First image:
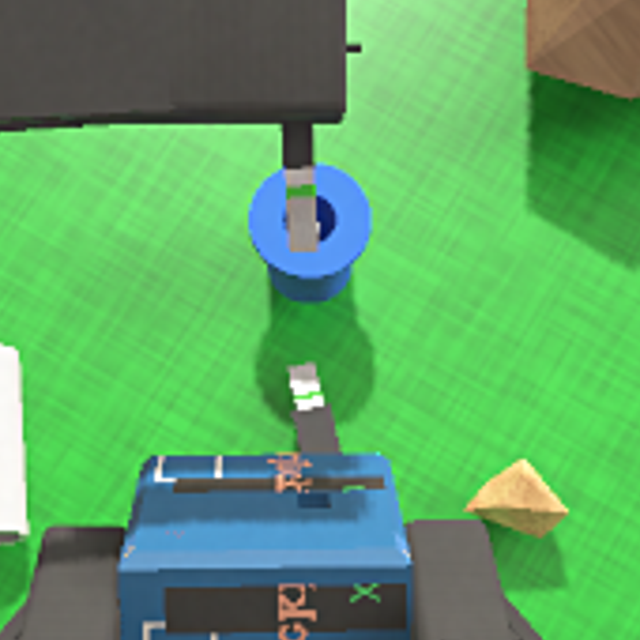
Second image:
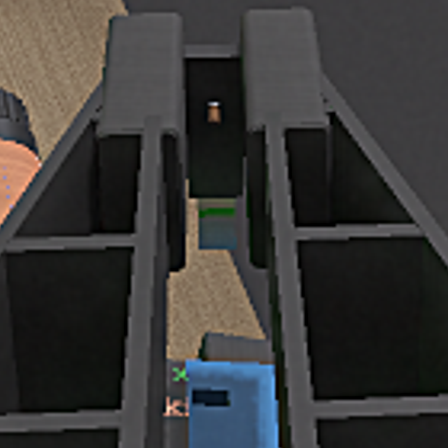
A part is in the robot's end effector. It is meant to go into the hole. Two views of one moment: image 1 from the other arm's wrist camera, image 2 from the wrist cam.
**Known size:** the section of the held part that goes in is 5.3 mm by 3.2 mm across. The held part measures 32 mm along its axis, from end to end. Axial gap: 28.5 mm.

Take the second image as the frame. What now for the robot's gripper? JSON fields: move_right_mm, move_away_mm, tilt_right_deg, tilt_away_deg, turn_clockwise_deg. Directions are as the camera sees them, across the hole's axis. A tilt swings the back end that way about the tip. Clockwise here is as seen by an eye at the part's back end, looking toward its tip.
{"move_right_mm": 2.3, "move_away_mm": 1.2, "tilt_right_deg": 8, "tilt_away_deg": 4, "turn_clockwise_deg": -2}
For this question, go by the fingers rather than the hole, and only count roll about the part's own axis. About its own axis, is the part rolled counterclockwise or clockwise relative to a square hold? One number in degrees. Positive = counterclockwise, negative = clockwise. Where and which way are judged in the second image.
0
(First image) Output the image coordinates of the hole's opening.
[314, 500]
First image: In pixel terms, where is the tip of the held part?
[304, 251]
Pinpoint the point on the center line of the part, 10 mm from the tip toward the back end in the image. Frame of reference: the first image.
[299, 159]
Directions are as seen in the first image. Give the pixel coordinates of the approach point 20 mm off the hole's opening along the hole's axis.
[313, 331]
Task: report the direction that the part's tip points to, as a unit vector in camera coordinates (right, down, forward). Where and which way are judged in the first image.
[0.05, 0.98, 0.19]
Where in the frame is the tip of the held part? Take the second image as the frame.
[217, 243]
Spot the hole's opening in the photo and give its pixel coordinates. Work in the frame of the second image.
[210, 397]
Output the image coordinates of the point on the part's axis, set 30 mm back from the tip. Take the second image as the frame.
[212, 62]
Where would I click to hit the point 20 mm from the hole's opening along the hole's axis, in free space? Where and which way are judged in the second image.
[226, 289]
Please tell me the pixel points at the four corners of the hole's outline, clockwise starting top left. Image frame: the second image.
[191, 388], [228, 390], [230, 406], [191, 404]
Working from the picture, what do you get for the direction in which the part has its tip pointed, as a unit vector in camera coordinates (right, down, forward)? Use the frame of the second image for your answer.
[0.00, 0.89, 0.46]
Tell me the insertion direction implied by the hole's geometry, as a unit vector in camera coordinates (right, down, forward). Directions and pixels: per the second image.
[-0.14, 0.90, 0.41]
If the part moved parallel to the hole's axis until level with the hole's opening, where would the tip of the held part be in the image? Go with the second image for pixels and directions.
[194, 400]
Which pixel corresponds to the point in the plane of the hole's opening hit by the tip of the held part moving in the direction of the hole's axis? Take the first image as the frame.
[306, 493]
